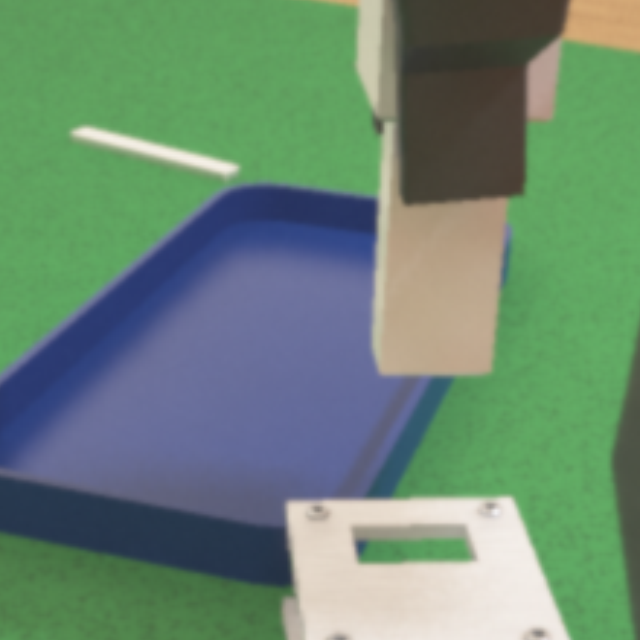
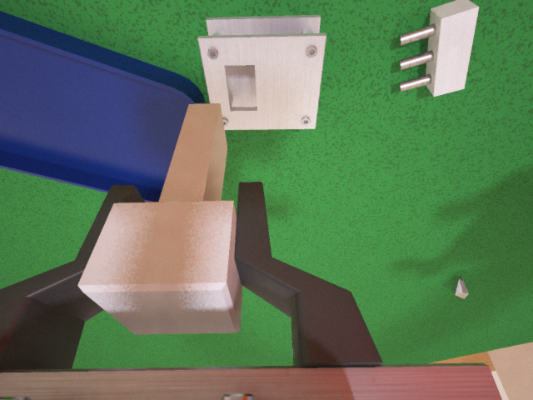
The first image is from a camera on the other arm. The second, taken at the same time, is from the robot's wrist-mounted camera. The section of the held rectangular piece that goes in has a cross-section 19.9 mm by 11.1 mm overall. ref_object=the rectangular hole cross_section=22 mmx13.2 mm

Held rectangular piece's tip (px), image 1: (430, 363)
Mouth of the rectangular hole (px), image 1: (413, 543)
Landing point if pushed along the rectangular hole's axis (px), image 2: (220, 84)

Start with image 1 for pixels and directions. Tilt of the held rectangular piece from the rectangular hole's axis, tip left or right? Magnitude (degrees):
Right, 0.1°

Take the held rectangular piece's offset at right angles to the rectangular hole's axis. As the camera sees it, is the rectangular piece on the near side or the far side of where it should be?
the far side

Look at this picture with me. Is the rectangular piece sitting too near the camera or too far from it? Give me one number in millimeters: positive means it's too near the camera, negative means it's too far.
-10 mm
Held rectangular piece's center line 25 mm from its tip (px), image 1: (439, 234)
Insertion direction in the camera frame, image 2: [0.02, -0.75, 0.66]
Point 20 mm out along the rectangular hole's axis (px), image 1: (420, 447)

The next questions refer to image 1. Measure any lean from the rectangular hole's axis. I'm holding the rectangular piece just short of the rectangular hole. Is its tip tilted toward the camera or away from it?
Away from the camera.

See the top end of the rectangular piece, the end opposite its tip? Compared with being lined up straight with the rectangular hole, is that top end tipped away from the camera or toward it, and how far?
Toward the camera, 1.5 degrees.
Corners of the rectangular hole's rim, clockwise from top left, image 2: (224, 65), (254, 65), (257, 110), (230, 111)
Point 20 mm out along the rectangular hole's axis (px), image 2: (238, 113)
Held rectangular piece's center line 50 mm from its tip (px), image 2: (187, 235)
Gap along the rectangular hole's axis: 32 mm
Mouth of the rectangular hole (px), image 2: (241, 89)
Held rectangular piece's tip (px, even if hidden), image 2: (209, 125)
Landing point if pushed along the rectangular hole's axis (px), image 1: (418, 515)
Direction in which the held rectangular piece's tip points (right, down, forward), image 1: [-0.04, 0.89, 0.46]

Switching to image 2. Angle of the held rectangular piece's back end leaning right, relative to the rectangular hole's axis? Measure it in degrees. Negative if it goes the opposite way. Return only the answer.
1.5

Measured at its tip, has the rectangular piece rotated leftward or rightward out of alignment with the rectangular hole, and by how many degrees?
Leftward, 1.5°
